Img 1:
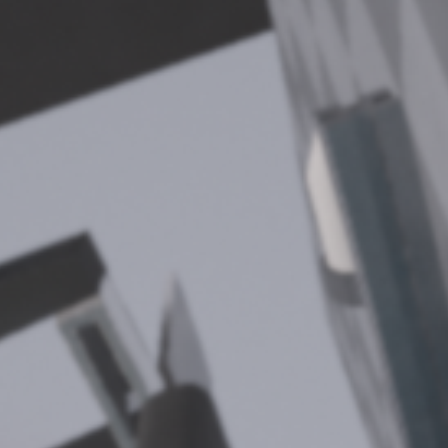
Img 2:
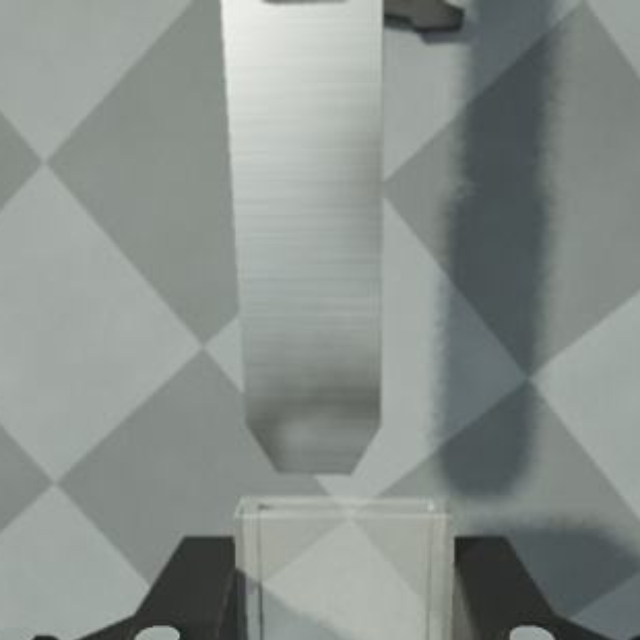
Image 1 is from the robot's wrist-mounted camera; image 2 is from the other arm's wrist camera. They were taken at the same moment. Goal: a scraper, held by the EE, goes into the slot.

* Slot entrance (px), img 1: (114, 381)
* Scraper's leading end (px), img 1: (189, 316)
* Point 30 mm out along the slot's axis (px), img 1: (118, 431)
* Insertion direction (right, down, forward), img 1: [-0.07, -0.38, 0.92]
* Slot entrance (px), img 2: (344, 504)
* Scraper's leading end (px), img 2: (314, 473)
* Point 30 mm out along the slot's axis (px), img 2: (344, 273)
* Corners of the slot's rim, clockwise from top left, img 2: (259, 500), (429, 500), (433, 509), (256, 509)
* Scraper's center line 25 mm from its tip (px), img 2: (310, 309)
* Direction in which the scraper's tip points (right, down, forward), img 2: [0.01, 0.94, 0.34]
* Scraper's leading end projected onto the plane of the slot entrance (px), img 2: (314, 474)
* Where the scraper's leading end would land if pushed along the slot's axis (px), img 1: (189, 316)
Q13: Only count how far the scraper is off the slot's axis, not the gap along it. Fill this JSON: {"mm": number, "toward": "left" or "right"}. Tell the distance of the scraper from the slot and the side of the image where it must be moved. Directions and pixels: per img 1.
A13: {"mm": 13.8, "toward": "left"}
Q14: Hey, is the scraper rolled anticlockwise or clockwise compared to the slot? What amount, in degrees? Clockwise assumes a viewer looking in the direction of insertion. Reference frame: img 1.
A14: 7° clockwise
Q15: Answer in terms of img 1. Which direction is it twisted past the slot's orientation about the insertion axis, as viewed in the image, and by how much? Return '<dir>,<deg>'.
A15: clockwise,7
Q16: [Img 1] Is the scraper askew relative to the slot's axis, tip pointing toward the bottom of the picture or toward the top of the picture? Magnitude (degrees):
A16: 1° up
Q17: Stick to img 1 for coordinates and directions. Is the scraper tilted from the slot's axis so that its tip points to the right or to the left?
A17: Right
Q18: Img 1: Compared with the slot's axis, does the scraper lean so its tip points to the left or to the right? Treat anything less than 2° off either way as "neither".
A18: Right
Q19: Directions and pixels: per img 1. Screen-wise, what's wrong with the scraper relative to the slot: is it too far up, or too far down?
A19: It's too far up on the screen.
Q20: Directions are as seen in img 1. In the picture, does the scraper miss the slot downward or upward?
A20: It misses upward in the picture.
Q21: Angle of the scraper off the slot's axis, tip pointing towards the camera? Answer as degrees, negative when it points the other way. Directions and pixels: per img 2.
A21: -5
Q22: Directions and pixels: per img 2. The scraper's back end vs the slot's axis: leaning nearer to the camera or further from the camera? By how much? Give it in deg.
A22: 5° nearer
